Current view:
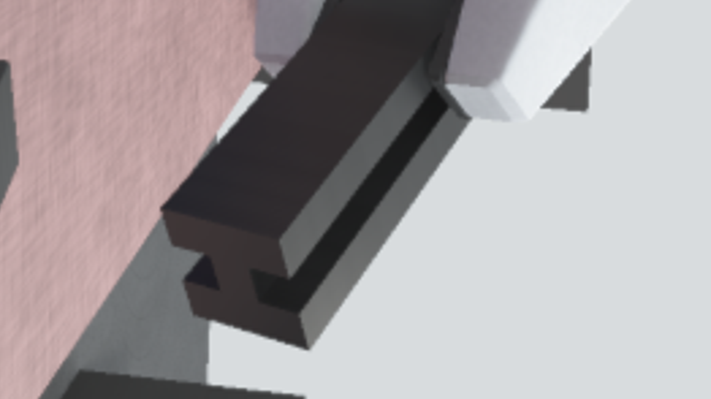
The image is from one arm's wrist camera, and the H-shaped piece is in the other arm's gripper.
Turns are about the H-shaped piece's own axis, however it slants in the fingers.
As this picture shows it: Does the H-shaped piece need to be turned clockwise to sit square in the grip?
no
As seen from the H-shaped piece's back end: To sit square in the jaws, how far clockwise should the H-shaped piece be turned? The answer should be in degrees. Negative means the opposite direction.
5
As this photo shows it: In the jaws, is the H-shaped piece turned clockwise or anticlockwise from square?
clockwise
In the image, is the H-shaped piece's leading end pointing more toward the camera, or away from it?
toward
